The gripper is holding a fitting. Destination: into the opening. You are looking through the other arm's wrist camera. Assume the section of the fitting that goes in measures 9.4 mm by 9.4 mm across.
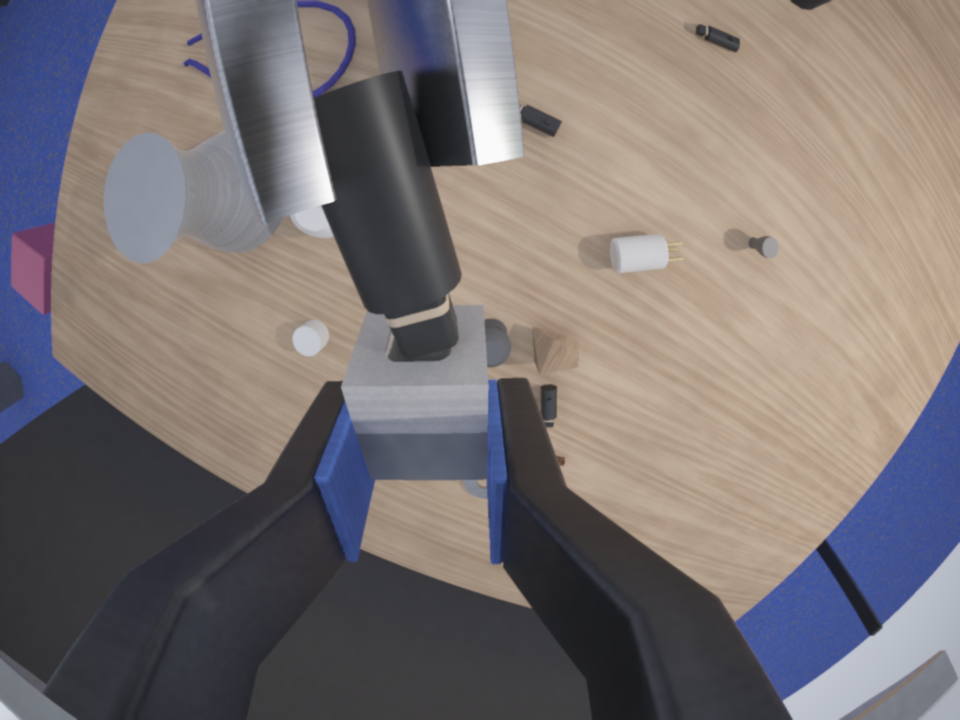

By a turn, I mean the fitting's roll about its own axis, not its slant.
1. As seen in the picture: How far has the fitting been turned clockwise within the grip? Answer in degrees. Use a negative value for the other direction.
29.3

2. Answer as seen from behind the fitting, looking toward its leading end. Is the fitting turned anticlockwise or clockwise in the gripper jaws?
clockwise
